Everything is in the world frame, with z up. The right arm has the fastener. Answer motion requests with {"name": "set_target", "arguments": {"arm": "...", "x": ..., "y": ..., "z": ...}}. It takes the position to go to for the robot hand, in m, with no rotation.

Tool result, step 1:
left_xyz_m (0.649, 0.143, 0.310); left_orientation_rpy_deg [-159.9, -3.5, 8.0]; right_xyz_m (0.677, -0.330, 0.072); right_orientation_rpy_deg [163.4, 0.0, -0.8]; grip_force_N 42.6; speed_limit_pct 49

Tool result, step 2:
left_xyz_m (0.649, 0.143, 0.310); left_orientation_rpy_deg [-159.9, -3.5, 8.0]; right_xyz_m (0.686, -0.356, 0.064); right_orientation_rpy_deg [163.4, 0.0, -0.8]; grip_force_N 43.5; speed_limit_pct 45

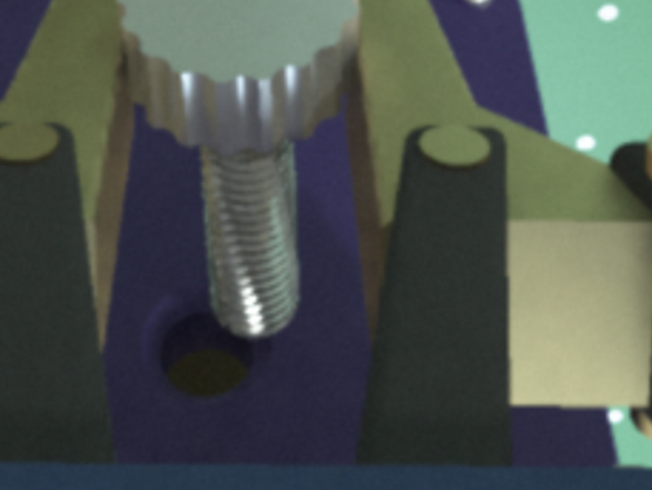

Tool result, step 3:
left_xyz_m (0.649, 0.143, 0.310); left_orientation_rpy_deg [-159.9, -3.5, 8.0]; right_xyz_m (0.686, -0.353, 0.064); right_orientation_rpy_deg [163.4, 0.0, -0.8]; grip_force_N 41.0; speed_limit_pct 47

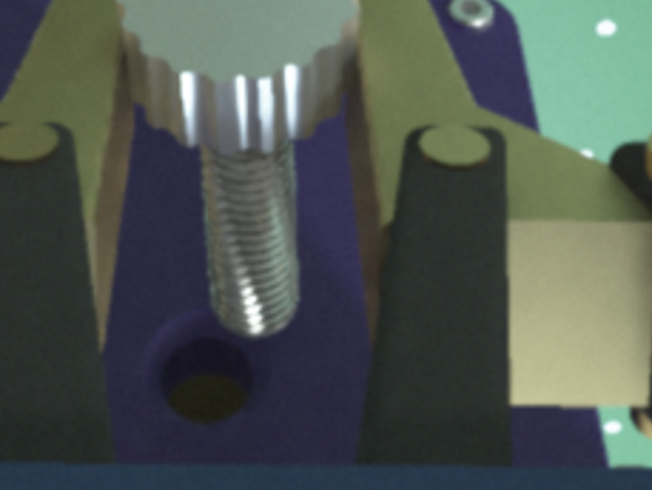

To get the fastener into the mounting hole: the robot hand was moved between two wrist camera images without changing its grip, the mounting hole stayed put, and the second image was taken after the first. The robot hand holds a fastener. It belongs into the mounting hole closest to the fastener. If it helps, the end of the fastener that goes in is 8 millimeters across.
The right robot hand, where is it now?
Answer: (0.686, -0.353, 0.064)

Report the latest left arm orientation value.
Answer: [-159.9, -3.5, 8.0]
